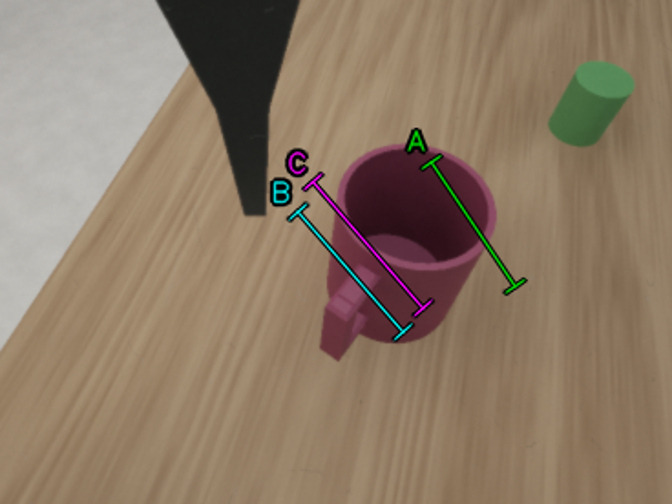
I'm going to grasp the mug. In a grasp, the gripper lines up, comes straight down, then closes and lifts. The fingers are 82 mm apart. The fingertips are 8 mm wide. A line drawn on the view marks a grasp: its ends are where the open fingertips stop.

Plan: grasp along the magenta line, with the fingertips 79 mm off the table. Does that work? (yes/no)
no
